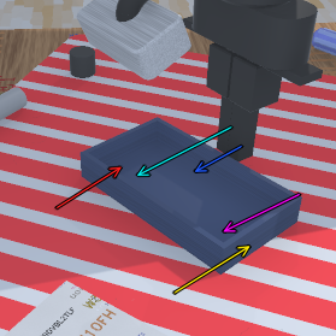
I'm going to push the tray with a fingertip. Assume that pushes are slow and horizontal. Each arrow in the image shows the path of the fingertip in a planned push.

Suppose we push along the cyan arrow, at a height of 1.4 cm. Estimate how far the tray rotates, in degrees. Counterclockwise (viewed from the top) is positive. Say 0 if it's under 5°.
36
